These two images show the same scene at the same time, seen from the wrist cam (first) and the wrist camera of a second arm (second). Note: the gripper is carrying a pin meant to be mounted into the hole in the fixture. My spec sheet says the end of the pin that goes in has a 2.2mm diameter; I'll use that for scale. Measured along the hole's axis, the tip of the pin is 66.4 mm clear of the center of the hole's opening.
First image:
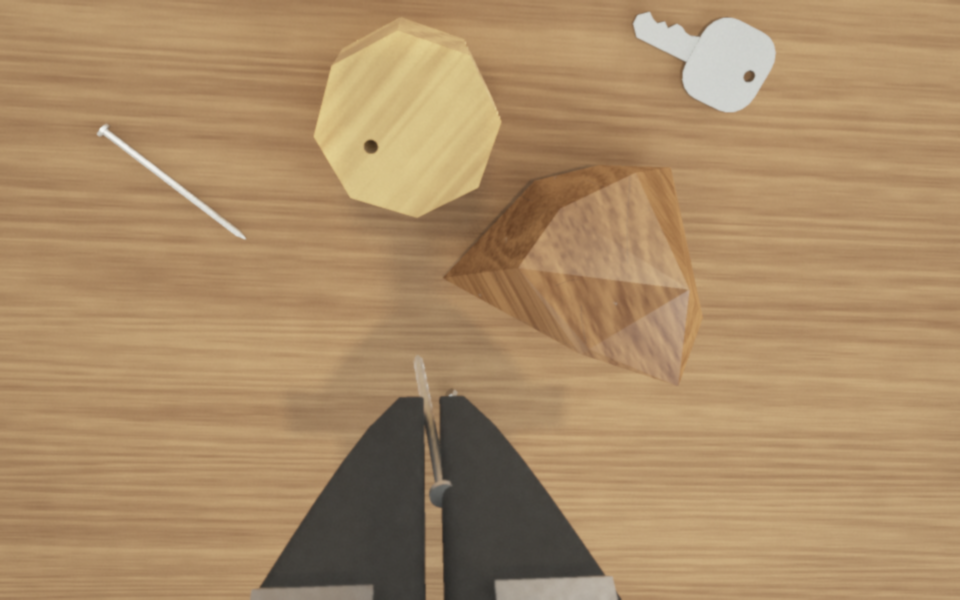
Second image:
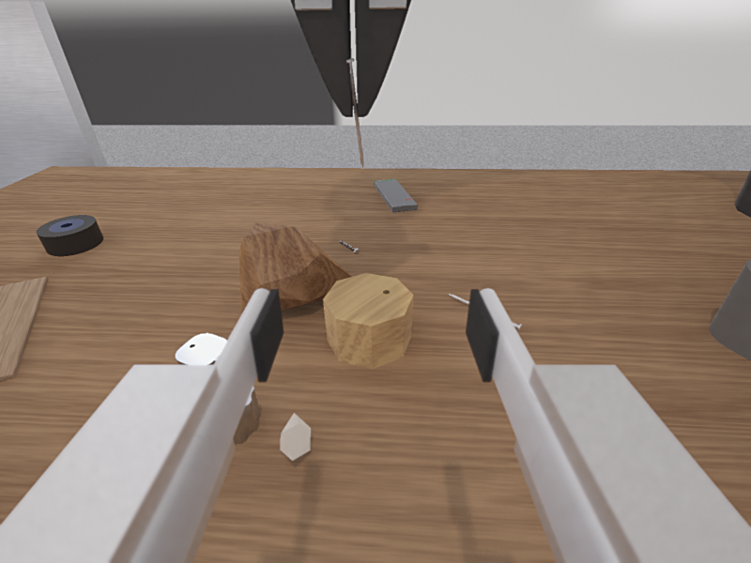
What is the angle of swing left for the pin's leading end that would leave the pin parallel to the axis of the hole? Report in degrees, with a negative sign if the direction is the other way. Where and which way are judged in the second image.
5
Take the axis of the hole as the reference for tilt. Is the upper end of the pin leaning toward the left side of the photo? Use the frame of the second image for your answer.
Yes
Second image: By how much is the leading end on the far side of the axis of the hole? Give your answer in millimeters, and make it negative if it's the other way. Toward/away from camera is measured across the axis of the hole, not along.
32.3
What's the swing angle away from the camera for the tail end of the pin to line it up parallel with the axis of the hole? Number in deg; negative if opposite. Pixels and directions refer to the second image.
5
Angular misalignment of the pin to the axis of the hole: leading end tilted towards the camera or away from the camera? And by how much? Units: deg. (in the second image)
5° away
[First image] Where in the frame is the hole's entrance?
[370, 146]
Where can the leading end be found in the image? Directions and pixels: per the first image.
[417, 355]
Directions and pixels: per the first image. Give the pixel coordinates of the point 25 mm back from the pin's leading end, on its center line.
[426, 406]
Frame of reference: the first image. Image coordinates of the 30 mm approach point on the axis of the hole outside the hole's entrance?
[363, 177]
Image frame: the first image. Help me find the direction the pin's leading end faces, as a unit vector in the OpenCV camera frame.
[-0.15, -0.36, 0.92]
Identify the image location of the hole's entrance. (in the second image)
[386, 292]
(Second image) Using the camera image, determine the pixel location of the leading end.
[363, 167]
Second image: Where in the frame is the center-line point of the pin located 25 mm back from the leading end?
[357, 124]
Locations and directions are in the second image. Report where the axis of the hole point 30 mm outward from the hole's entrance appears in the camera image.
[386, 248]
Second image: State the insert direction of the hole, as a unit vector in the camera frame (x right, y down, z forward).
[0.01, 0.82, 0.57]
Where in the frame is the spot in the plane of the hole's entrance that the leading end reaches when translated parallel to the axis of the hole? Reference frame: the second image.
[365, 265]
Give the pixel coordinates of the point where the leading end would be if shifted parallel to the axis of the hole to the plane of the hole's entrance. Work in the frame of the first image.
[418, 248]
